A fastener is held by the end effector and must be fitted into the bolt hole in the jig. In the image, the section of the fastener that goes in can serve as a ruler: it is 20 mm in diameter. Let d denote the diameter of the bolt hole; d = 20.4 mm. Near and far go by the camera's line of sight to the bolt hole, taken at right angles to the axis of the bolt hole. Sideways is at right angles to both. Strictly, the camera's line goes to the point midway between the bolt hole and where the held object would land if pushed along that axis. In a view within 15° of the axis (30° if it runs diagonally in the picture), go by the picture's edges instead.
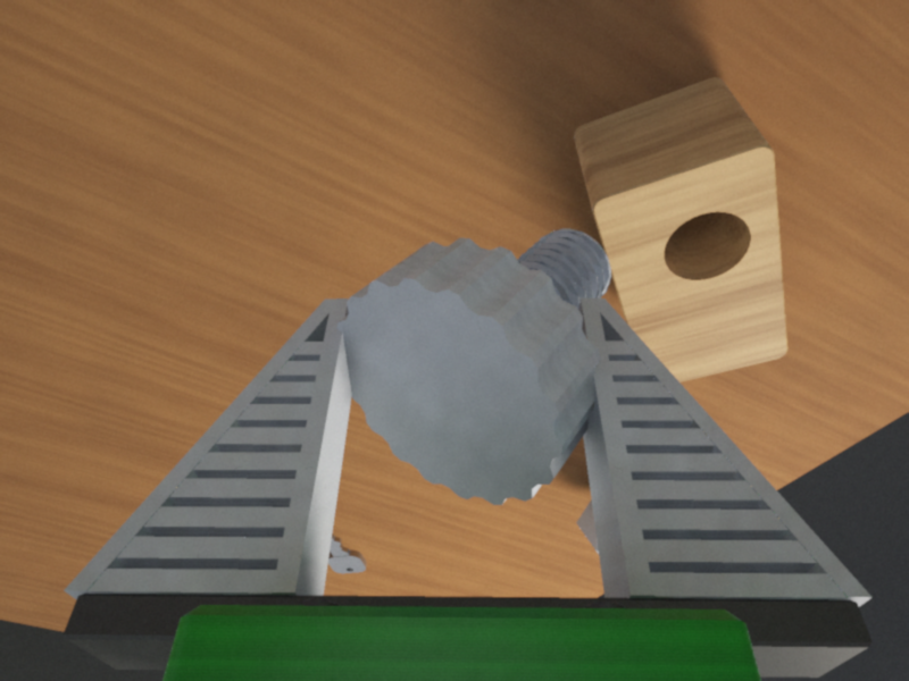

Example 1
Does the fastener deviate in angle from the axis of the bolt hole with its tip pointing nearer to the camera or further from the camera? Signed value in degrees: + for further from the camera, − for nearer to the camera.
21

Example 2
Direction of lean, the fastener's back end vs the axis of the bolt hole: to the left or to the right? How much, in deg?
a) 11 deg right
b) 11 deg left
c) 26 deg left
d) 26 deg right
c
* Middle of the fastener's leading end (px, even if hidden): [573, 265]
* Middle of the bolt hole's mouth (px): [706, 247]
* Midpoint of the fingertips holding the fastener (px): [464, 323]
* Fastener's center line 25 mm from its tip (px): [522, 316]
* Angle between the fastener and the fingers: 34 deg
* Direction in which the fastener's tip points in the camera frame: [0.55, -0.50, 0.67]
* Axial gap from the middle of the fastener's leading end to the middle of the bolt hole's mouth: 7.7 mm
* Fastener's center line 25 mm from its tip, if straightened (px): [587, 339]
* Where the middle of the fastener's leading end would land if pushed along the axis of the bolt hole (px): [569, 246]
